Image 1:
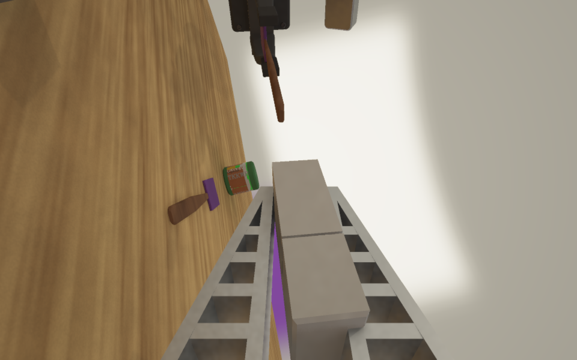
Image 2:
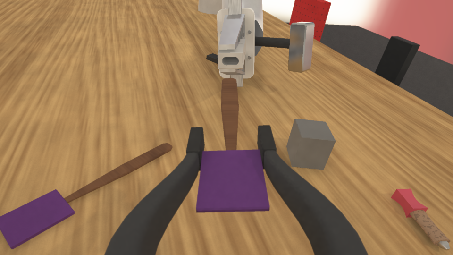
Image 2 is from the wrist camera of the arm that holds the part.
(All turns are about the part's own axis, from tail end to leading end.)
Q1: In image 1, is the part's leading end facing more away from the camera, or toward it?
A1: toward
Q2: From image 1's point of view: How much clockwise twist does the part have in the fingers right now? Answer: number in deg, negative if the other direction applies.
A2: 0
